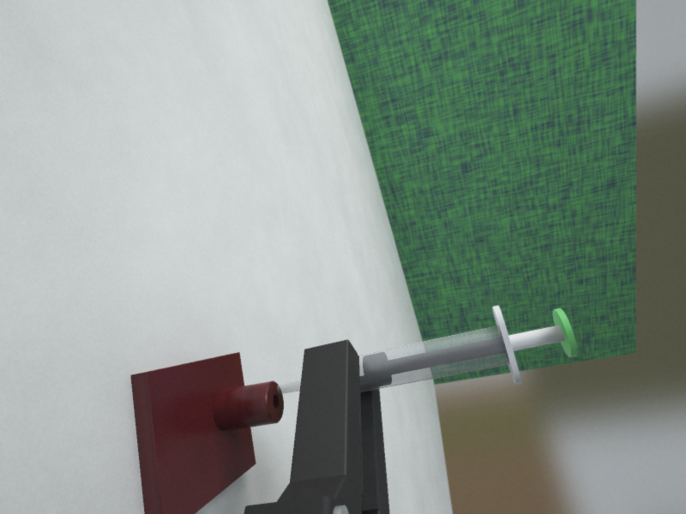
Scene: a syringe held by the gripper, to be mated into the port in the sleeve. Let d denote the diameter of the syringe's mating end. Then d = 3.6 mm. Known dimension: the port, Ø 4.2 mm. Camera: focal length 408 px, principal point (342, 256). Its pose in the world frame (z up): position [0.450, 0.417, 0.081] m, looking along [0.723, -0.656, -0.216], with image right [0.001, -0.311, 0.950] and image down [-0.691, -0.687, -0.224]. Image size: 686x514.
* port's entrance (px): (275, 401)
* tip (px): (279, 389)
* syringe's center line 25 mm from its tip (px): (352, 374)
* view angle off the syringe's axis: 63.0°
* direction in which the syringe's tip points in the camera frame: [-0.93, 0.26, 0.25]
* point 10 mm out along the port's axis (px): (305, 396)
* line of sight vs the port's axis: 65.1°
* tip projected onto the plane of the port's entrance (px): (277, 390)
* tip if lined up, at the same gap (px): (278, 401)
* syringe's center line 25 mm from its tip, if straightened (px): (354, 377)

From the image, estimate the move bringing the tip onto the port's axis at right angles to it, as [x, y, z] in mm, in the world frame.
[-3.8, -0.2, 0.0]

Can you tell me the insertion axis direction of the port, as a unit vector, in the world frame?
[0.00, 0.00, -1.00]

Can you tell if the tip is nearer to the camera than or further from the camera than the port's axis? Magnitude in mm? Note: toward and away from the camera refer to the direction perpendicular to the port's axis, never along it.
1.8 mm further

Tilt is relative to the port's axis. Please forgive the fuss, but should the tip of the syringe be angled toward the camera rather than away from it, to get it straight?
Yes

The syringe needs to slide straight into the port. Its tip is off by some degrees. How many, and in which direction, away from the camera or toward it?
2.7 degrees, away from the camera.

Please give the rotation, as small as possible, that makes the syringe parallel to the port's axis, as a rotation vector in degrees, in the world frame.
[3, 0, 0]
